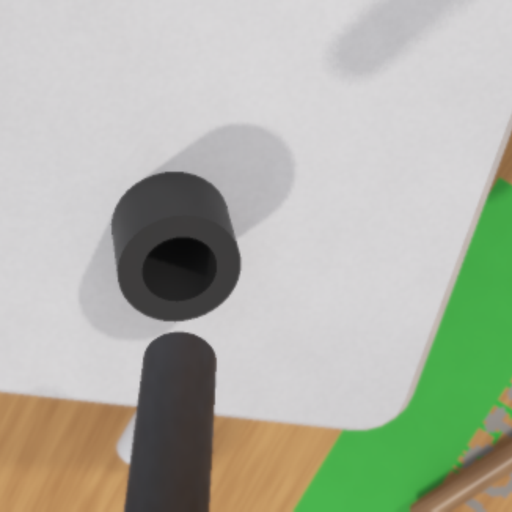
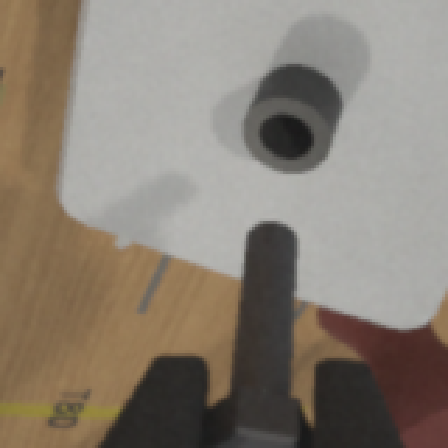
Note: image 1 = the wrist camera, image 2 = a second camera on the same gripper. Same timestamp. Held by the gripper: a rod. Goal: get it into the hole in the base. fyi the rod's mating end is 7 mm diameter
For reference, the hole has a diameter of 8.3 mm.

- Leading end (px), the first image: [179, 361]
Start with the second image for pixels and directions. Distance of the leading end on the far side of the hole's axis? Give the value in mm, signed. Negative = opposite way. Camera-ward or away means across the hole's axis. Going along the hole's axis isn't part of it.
2.3
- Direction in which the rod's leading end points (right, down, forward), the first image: [0.00, -0.42, 0.91]
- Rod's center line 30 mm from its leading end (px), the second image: [258, 412]
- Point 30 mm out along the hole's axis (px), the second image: [236, 271]
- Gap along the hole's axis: 20.0 mm
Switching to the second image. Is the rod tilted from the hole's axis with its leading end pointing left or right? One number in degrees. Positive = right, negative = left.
-9
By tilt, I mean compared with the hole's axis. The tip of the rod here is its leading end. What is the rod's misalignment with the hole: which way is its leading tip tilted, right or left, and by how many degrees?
Left, 9 degrees
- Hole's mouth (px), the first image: [179, 269]
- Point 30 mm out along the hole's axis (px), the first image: [217, 456]
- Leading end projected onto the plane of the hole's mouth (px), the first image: [159, 247]
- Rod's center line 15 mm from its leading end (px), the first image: [169, 476]
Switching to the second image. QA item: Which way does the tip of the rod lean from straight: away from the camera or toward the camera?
The tip leans 4° away from the camera.
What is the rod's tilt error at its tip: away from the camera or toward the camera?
The tip is off by 4° away from the camera.
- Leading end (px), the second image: [271, 241]
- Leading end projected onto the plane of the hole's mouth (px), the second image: [301, 155]
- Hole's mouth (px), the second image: [286, 136]
